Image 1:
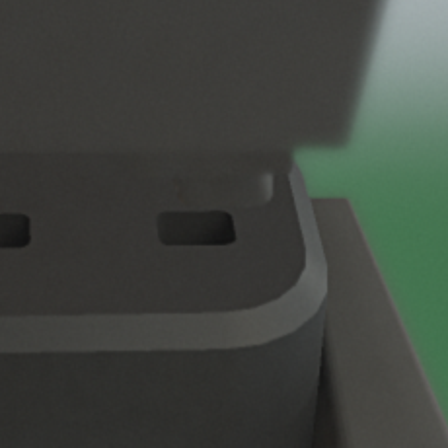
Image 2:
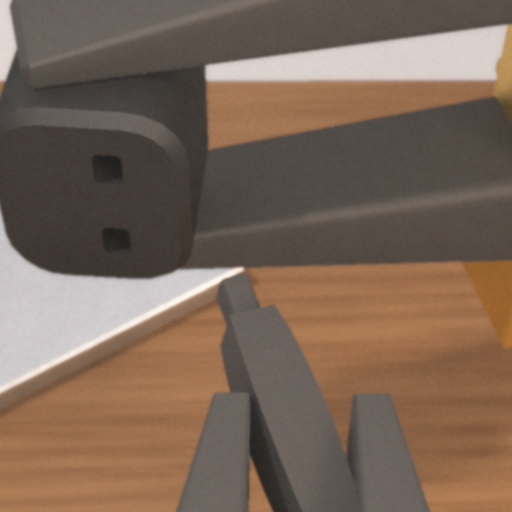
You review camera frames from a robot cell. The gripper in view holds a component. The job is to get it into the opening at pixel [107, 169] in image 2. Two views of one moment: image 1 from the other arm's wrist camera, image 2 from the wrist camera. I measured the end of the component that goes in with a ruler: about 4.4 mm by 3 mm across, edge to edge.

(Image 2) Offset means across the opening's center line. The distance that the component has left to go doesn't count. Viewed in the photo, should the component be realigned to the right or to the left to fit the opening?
Left
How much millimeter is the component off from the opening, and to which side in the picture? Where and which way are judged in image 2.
15.3 mm to the right
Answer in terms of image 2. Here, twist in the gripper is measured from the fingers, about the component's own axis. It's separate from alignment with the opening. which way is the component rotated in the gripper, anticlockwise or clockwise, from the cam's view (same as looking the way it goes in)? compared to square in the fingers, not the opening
clockwise
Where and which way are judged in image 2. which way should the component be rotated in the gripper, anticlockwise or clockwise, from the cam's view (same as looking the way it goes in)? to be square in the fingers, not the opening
anticlockwise
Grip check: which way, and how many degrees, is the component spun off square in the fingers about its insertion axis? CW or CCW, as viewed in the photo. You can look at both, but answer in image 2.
CW 10.0°
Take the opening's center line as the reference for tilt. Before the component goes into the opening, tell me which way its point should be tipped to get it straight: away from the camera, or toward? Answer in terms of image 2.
Away
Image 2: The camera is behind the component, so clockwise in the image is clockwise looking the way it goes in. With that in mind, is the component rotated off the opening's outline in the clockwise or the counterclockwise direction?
It's rotated off in the clockwise direction.
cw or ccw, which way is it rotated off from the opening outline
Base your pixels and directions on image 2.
cw
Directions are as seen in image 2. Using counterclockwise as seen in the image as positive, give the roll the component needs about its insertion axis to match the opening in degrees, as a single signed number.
8.0
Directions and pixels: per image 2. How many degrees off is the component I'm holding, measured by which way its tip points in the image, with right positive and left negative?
-26.1°
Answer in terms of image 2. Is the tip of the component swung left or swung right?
It's swung left.
